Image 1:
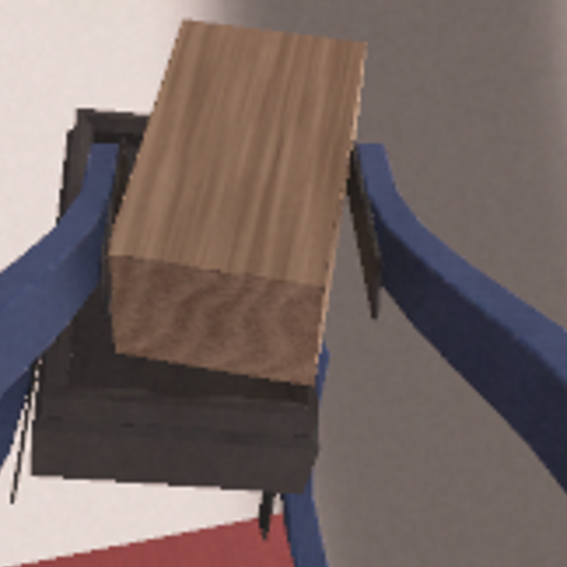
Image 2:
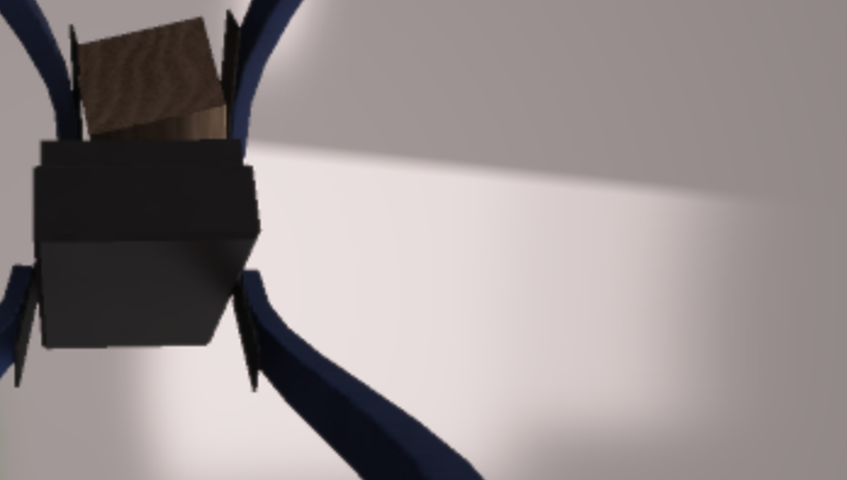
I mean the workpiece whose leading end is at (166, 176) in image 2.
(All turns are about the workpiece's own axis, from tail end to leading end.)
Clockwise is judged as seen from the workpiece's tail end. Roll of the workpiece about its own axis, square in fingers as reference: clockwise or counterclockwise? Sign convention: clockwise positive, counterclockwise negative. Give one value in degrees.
11
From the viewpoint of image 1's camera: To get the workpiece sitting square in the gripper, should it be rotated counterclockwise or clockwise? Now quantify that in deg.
counterclockwise, 11°
